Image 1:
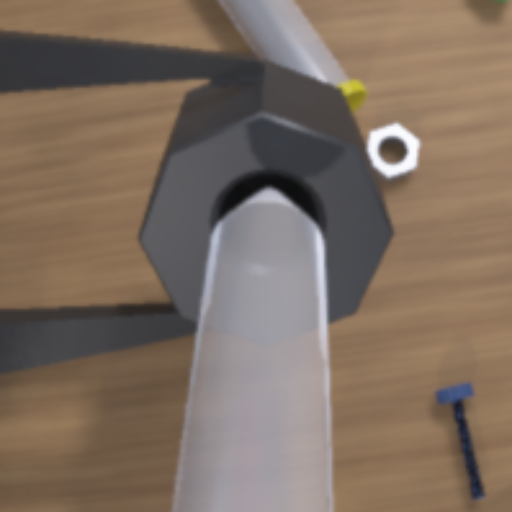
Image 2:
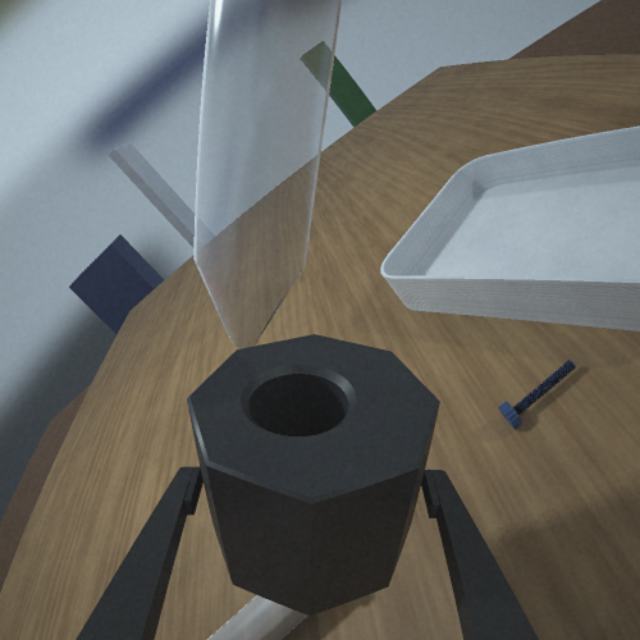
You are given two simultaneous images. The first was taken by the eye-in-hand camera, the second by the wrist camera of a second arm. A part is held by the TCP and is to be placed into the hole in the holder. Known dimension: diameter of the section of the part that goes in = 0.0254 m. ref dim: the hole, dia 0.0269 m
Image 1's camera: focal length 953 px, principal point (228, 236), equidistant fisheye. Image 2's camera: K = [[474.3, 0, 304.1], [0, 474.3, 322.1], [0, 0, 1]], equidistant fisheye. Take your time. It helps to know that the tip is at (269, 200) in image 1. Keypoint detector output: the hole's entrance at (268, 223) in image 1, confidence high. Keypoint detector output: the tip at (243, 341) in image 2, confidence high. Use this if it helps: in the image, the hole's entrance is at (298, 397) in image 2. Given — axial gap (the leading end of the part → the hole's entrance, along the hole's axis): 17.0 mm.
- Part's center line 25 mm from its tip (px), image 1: (266, 256)
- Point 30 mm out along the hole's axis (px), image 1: (268, 274)
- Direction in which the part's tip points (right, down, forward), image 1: [0.06, -0.53, 0.85]
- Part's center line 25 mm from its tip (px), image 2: (250, 248)
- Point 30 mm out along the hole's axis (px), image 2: (297, 295)
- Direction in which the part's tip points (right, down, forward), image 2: [-0.12, 0.85, 0.52]
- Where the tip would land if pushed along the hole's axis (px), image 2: (248, 394)
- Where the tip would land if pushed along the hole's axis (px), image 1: (269, 175)

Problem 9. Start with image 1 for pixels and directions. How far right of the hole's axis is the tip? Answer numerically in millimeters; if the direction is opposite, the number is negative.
0.3

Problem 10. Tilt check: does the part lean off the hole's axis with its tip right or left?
Right

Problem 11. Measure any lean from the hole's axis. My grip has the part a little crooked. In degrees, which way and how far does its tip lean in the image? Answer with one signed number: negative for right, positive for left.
-2°

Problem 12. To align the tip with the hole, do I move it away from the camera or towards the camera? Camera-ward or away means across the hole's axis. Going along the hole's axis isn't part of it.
Away

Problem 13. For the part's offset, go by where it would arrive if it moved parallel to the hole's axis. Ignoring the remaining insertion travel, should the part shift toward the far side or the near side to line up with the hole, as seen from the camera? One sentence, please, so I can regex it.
It should shift toward the far side.

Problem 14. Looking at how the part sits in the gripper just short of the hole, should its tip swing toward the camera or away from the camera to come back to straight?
Its tip should swing 7° away from the camera.

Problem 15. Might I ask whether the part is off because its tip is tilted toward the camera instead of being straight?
Yes
